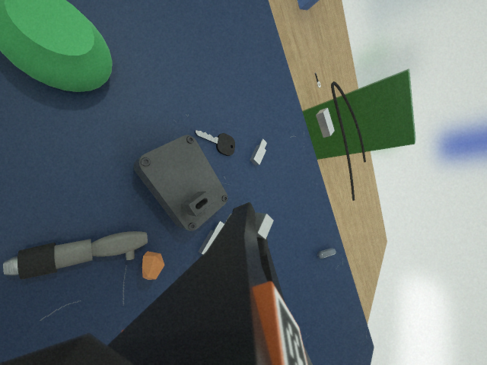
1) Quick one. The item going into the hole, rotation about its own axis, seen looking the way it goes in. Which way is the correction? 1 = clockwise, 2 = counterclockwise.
1
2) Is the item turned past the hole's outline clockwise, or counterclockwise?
counterclockwise
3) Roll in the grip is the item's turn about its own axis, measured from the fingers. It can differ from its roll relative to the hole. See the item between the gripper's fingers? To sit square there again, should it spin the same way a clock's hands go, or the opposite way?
It should spin the same way as a clock's hands, by 19.2°.
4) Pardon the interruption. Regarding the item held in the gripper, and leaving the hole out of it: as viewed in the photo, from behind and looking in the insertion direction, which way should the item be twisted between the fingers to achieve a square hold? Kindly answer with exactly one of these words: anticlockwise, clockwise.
clockwise
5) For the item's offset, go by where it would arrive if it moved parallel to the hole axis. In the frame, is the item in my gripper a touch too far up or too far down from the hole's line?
down
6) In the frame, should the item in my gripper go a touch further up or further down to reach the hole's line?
up
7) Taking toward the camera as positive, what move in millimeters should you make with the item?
9.8 mm
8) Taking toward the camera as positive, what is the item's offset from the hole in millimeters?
-9.8 mm
